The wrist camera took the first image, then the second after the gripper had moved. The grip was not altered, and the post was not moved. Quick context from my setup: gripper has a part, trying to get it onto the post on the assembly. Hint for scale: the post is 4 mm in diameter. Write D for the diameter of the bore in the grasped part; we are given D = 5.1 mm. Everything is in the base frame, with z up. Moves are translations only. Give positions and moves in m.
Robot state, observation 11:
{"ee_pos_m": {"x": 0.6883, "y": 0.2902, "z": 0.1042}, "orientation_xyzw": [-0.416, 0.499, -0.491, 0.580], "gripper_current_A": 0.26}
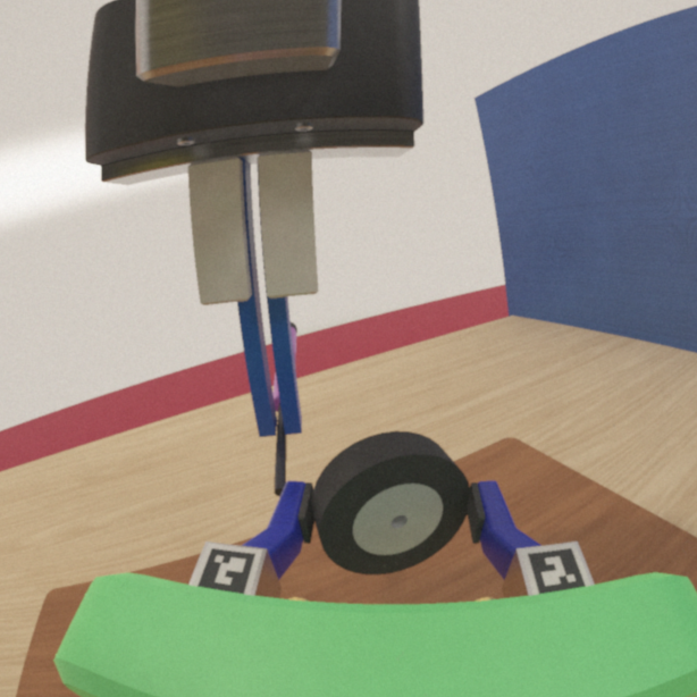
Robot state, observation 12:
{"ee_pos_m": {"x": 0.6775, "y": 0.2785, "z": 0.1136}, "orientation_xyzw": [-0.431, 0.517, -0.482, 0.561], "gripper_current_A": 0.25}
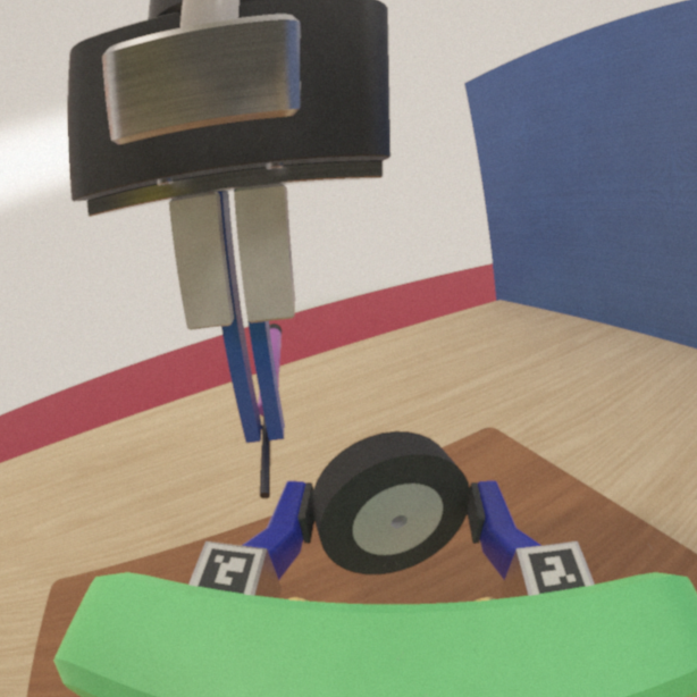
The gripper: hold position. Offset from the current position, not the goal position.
{"x": 0.0000, "y": 0.0000, "z": 0.0000}

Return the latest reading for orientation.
[-0.431, 0.517, -0.482, 0.561]

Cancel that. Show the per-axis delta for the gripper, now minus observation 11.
{"x": -0.0108, "y": -0.0117, "z": 0.0094}
